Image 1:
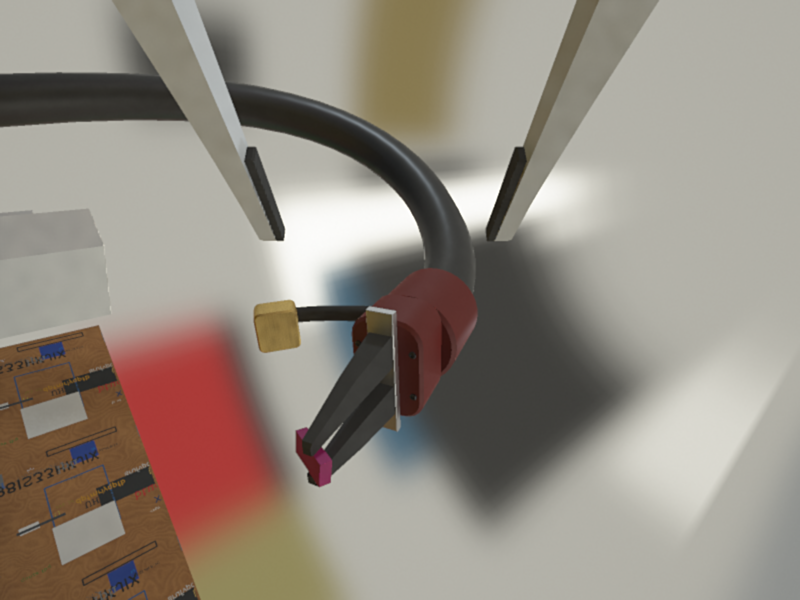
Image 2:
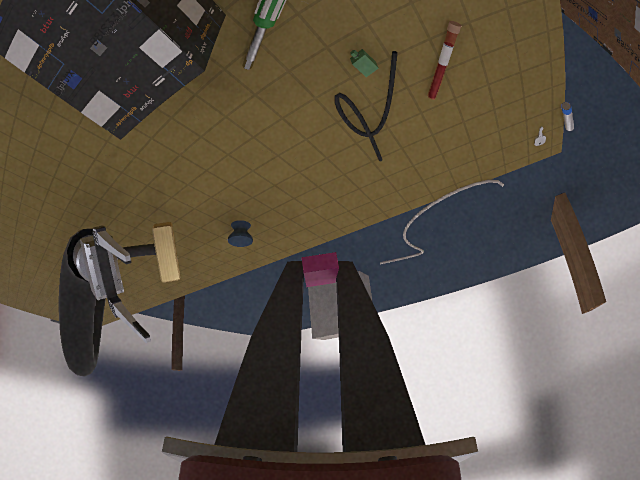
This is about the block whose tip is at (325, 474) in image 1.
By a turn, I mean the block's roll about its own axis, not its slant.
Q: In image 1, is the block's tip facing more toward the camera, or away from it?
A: toward

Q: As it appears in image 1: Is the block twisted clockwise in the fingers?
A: yes
